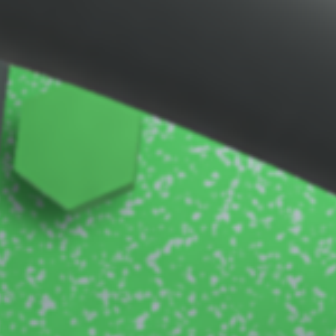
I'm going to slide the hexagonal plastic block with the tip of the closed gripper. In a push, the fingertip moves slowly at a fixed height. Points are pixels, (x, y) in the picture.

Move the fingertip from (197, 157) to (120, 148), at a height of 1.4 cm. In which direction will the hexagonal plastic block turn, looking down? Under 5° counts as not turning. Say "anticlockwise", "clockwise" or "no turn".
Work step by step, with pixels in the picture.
In the picture, it goes mostly left.
The center of mass is at (79, 145).
The push's line passes through the center of mass.
Pushing left, through the center of mass, slides it with almost no turn.
Answer: no turn
